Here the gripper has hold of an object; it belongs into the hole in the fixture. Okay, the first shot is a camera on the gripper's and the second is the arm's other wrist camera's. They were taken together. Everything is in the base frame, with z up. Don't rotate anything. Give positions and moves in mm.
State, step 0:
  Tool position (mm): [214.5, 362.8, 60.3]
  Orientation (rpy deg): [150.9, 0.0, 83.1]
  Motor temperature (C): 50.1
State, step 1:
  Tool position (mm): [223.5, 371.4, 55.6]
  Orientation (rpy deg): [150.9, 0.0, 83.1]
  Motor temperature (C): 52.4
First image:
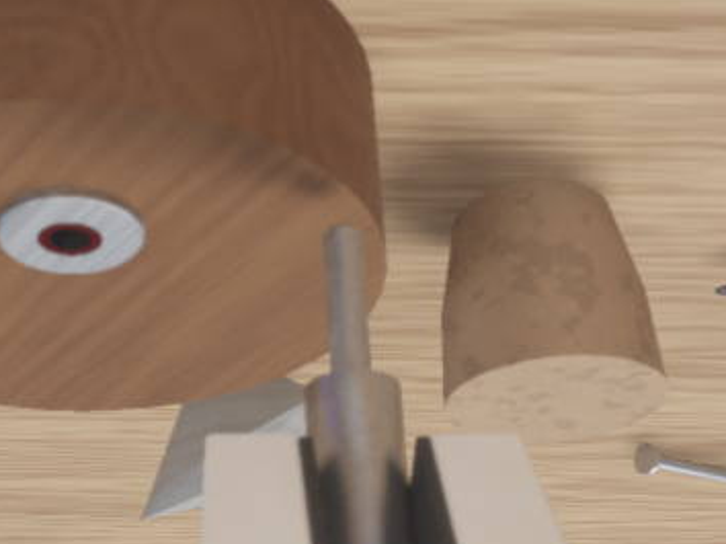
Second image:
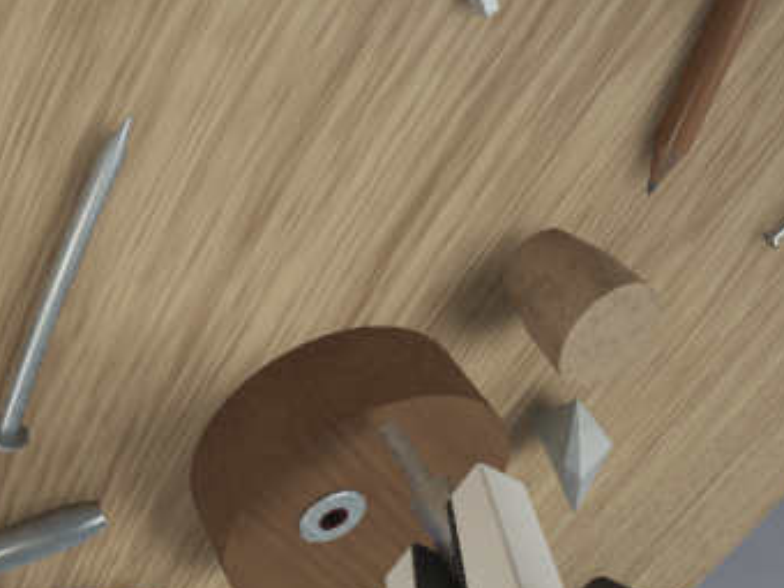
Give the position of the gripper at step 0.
[214.5, 362.8, 60.3]
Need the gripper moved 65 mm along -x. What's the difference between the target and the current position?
[-65.0, 0.0, 0.0]
